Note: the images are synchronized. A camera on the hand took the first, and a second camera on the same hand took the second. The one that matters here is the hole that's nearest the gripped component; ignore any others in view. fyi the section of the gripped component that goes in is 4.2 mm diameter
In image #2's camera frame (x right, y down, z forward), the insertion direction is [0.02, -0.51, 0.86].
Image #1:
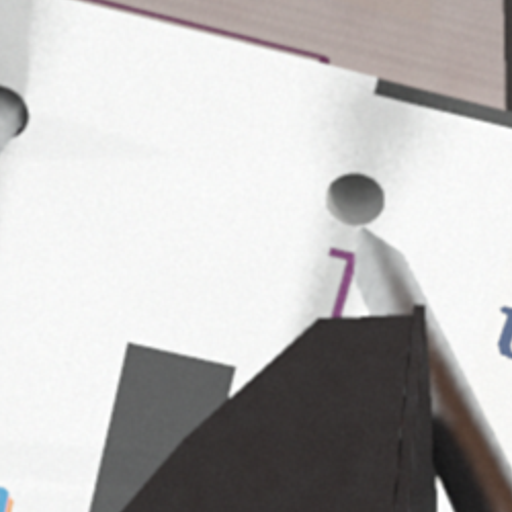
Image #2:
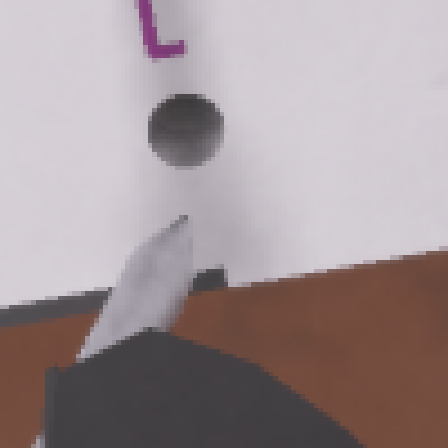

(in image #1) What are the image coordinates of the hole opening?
(355, 199)
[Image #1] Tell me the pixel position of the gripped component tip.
(362, 230)
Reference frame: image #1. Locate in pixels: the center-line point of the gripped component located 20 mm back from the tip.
(430, 377)
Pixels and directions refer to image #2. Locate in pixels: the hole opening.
(186, 130)
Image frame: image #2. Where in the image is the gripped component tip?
(185, 219)
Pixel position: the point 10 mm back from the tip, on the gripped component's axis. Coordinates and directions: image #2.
(145, 303)
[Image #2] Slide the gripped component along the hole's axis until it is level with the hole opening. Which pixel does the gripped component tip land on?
(181, 169)
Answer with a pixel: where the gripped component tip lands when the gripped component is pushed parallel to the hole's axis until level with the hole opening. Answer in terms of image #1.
(371, 175)
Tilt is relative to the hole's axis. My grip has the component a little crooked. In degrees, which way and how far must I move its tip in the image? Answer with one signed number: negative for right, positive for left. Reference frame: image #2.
17°
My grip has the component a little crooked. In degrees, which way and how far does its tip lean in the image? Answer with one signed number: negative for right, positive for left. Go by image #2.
-17°
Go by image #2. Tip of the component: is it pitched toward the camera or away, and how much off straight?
Toward, 7°
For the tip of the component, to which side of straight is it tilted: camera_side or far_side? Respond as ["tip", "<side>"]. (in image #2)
["tip", "camera_side"]
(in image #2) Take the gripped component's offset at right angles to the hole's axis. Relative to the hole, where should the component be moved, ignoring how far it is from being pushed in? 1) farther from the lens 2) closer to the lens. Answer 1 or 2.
2
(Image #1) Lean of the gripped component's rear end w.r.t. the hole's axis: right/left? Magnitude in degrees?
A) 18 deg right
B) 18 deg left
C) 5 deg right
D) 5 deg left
A
